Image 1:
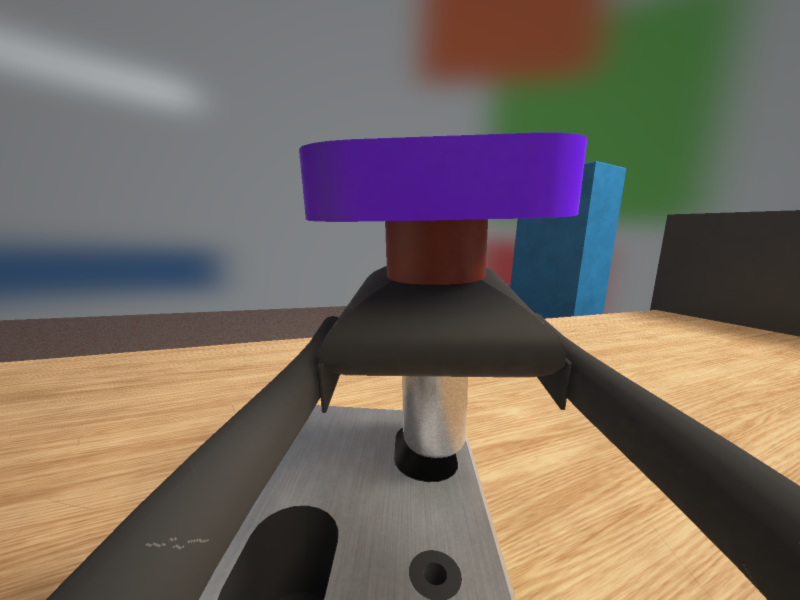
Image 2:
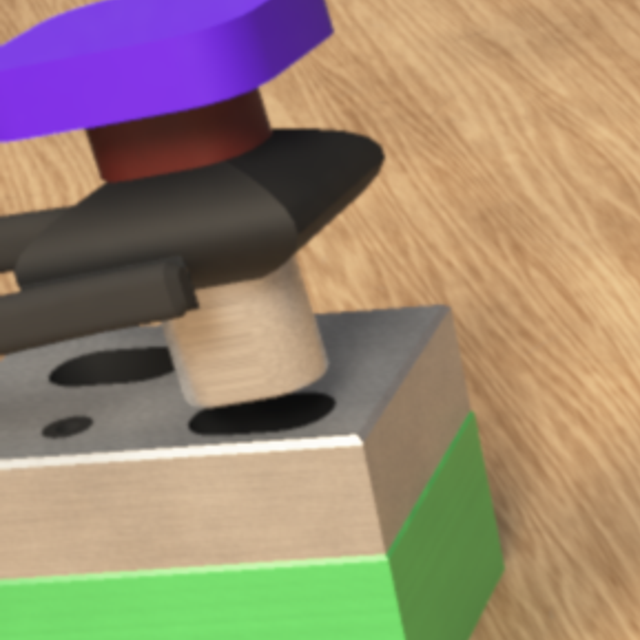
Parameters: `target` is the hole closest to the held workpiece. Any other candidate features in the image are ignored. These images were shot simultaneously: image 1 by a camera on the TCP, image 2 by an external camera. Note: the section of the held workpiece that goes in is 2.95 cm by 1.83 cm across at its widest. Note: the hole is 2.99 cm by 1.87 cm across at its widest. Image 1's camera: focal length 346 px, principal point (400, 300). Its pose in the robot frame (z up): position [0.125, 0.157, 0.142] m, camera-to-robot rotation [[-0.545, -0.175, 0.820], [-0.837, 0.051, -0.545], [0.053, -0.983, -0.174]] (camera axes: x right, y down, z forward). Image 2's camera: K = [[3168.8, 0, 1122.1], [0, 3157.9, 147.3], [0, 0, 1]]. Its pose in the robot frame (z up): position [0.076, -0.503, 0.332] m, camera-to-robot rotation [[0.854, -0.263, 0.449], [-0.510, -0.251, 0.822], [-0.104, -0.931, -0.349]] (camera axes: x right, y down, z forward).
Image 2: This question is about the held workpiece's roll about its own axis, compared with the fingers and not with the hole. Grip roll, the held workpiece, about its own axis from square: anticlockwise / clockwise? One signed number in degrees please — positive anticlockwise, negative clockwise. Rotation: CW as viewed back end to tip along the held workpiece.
-2.9
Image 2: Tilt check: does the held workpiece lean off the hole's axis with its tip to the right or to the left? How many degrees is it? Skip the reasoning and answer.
right, 4.4°
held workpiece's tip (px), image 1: (433, 425)
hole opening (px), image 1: (425, 448)
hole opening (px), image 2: (262, 413)
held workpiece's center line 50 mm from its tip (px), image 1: (434, 266)
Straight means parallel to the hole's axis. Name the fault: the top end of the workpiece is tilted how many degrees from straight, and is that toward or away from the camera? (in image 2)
6.4 degrees away from the camera
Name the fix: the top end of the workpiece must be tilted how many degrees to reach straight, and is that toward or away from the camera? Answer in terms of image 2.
6.4 degrees toward the camera
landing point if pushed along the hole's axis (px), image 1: (432, 446)
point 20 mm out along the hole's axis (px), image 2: (242, 323)
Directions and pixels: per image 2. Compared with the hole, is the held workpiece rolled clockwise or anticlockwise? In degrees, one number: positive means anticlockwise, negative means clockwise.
-2.3
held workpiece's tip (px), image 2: (258, 385)
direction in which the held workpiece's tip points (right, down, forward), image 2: [0.21, 0.94, 0.27]
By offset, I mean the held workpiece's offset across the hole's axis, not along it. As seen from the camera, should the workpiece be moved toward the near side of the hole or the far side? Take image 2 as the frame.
far
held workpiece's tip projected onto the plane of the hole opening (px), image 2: (265, 418)
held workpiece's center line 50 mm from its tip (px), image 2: (185, 150)
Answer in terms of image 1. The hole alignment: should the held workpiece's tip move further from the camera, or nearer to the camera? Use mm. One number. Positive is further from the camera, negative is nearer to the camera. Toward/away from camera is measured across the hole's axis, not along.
-2
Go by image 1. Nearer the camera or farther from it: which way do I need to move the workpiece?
Nearer the camera.
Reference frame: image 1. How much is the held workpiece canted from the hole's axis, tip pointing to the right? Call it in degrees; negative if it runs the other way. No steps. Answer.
+3.5
